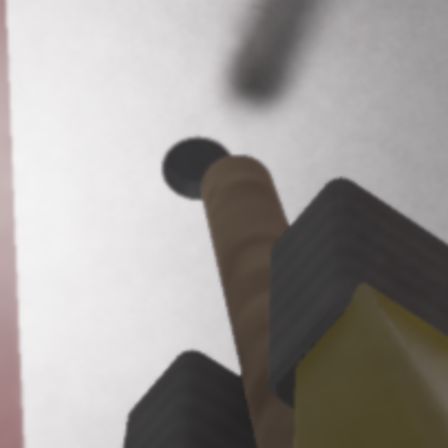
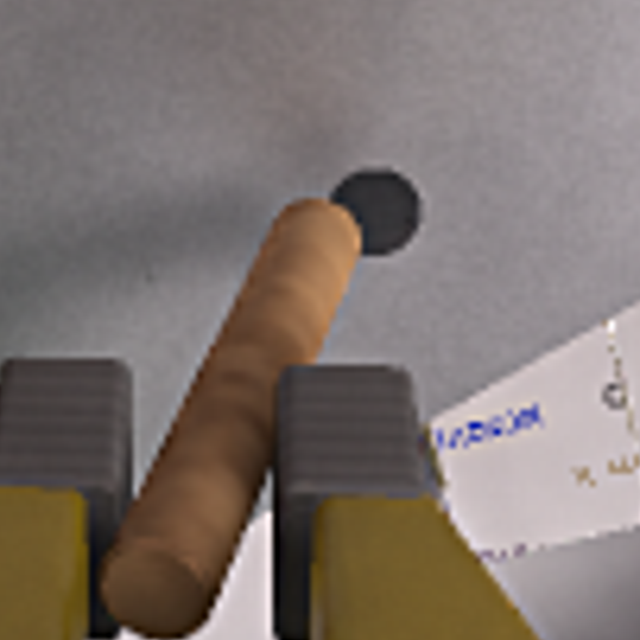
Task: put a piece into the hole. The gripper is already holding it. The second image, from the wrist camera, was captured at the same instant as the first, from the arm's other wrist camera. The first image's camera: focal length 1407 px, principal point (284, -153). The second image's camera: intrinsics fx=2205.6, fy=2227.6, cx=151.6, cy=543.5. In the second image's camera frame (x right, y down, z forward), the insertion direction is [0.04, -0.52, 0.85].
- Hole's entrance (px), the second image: (374, 213)
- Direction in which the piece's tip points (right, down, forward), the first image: [-0.15, -0.17, 0.97]
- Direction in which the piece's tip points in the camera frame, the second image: [0.25, -0.51, 0.82]
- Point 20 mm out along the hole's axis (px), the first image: (192, 287)
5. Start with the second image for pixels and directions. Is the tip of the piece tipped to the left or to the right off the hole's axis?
Right
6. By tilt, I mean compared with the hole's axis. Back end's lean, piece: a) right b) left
b
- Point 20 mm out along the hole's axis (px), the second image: (386, 318)
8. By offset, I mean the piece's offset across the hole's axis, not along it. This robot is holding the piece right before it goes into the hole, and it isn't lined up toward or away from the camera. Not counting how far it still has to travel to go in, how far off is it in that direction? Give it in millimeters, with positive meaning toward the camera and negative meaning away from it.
+2.1 mm
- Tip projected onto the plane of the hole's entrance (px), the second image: (313, 196)
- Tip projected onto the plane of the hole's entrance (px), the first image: (237, 141)
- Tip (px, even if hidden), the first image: (236, 187)
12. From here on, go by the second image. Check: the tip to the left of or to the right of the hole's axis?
Left
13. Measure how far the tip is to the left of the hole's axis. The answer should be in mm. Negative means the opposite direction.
+4.9
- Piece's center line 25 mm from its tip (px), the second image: (252, 380)
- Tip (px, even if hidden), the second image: (316, 239)
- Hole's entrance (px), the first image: (198, 168)
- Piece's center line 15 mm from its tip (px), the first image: (256, 254)
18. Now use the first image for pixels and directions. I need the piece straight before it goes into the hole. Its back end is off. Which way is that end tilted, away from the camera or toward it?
Toward the camera.
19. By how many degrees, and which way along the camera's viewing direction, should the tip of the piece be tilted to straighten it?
10° toward the camera
